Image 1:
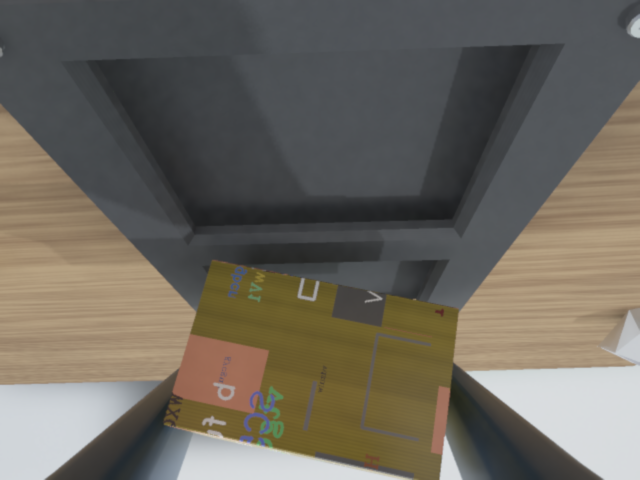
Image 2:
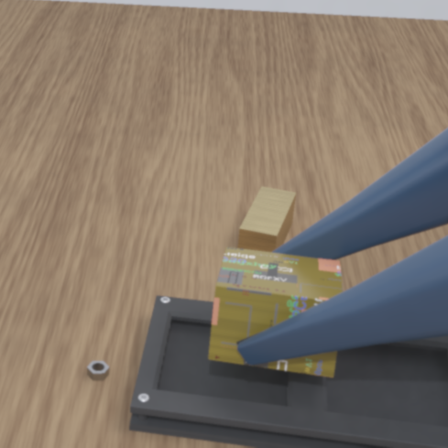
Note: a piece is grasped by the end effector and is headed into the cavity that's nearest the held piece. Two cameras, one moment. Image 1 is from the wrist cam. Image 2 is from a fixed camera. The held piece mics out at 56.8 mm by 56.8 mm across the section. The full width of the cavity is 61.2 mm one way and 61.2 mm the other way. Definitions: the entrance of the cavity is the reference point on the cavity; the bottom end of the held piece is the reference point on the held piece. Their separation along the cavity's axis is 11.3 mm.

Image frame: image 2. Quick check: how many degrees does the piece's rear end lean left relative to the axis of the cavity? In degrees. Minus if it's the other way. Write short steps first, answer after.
Leading end at (272, 343)
30 mm back along its center line: (279, 285)
If it were straight, that would be at (278, 292)
The difference has a component of 0.3 px right
At about 2.15 px/mm, that's 0.3 / 2.15 = 0.1 mm
Its rear end leans asin(0.1 / 30) = 0° that way
So: 0
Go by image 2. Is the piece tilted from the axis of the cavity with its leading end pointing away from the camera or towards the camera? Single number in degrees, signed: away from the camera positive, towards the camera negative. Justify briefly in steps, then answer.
Leading end at (272, 343)
30 mm back along its center line: (279, 285)
If it were straight, that would be at (278, 292)
The difference has a component of 7.5 px away from the camera
At about 1.16 px/mm, that's 7.5 / 1.16 = 6.5 mm
Its rear end leans asin(6.5 / 30) = 13° that way, so its leading end points towards the camera
So: -13
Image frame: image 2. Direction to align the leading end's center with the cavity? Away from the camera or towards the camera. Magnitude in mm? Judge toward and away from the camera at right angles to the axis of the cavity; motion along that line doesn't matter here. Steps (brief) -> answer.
Image 2: leading end at (272, 343), cavity at (226, 355)
Image 1: leading end at (331, 315), cavity at (327, 297)
Let g be the gap along the axis, d the offset away from image 2's camera, and s the offset to the right in image 2
s ≈ 21.6 mm
In image 2 it looks 8.2 mm out along the axis: 0.8 g + 0.61 d - 0.02 s = 8.2
In image 1 it looks 0.8 mm across the axis (right is positive): -1.0 d = 0.8
Solving: g = 11.4 mm, d = -0.8 mm
So: 0.8 mm away
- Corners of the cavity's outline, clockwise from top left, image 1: (211, 268), (440, 262), (412, 319), (246, 323)
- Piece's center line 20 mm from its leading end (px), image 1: (316, 388)
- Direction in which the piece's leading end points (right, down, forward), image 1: [0.20, -0.91, 0.37]
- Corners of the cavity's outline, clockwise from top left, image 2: (171, 312), (289, 326), (288, 403), (156, 386)
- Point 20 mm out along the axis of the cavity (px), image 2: (229, 322)
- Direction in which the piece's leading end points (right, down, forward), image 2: [-0.06, 0.96, 0.28]
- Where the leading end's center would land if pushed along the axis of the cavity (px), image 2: (270, 362)
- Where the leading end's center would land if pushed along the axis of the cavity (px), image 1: (330, 275)
